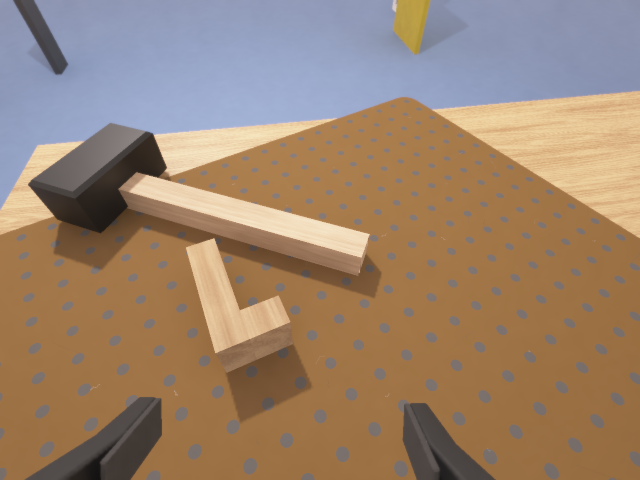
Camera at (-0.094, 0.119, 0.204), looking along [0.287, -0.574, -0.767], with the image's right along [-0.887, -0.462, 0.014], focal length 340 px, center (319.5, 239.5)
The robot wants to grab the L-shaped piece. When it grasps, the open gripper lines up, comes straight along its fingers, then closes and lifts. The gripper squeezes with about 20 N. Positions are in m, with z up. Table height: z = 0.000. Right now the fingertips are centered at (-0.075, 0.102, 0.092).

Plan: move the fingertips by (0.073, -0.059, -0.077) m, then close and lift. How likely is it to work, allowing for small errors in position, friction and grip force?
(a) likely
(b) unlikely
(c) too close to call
a

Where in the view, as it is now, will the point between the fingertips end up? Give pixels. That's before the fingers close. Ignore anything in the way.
(240, 297)

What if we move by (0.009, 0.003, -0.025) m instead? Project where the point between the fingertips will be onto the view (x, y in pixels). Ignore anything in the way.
(262, 430)

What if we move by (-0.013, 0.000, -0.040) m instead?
(319, 461)

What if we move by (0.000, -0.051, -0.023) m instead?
(348, 316)

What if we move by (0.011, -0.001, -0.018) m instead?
(261, 412)

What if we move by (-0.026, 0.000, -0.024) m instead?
(354, 477)

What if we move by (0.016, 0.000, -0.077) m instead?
(265, 439)

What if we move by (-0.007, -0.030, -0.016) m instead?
(343, 360)
